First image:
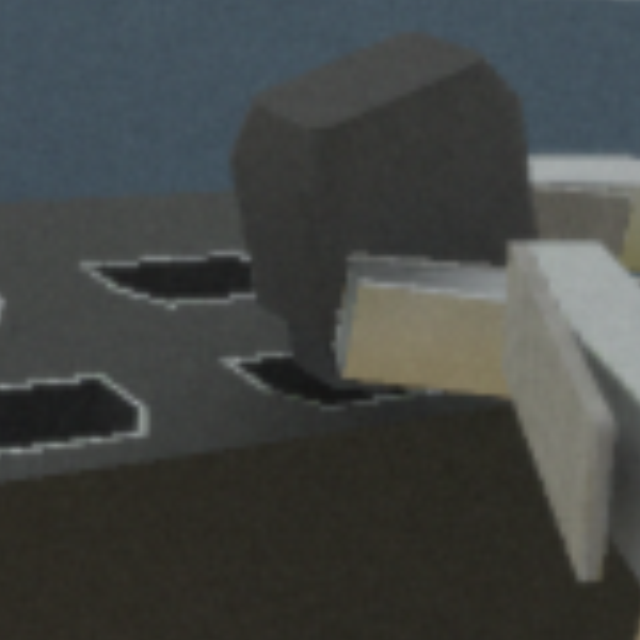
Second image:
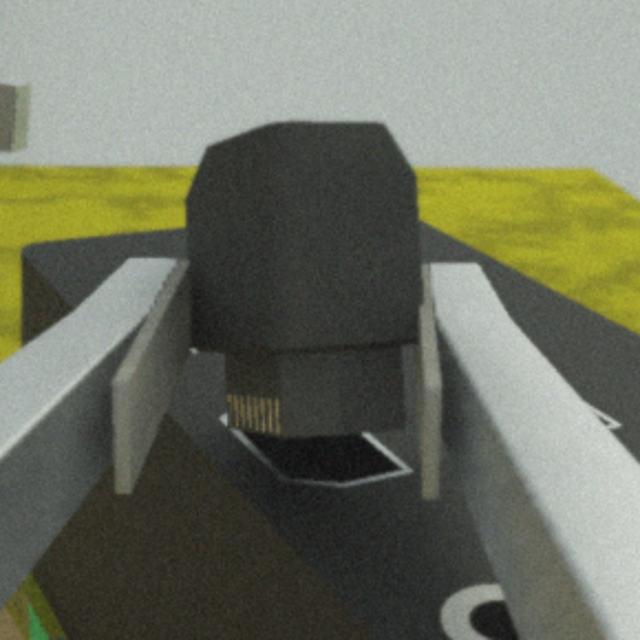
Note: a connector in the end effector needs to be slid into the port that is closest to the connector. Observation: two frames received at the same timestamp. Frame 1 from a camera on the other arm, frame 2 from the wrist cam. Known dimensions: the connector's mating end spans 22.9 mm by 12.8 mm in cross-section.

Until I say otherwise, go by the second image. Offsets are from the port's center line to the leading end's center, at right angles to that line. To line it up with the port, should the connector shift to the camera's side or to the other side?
the other side

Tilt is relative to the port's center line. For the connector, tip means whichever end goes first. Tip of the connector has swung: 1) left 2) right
2

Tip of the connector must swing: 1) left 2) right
1

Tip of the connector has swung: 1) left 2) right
2

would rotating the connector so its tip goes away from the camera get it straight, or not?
yes

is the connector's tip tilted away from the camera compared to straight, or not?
no

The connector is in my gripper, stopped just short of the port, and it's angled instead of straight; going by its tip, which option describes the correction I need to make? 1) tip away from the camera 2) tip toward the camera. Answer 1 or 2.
1
